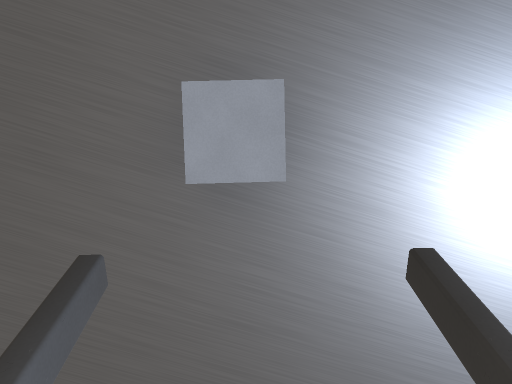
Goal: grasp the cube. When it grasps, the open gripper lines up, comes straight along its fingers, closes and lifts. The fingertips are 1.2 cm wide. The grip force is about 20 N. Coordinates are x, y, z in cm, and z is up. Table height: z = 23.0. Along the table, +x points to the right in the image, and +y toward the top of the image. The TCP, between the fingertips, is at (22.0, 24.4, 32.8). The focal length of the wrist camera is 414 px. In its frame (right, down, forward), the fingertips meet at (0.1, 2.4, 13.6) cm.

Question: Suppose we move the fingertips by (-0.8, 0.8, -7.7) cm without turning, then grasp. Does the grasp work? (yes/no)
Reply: no
